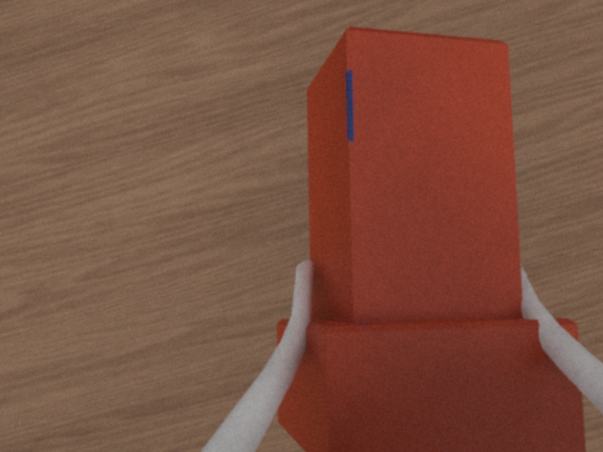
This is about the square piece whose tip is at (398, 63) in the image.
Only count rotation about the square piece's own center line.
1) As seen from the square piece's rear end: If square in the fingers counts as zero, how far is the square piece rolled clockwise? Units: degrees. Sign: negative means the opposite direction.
17.6
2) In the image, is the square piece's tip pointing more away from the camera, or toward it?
away
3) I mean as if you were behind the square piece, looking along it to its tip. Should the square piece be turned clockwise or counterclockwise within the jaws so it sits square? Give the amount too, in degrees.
17.6° counterclockwise
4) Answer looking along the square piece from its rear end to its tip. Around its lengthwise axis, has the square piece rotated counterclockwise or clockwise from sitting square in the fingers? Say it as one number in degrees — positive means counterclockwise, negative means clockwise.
-17.6
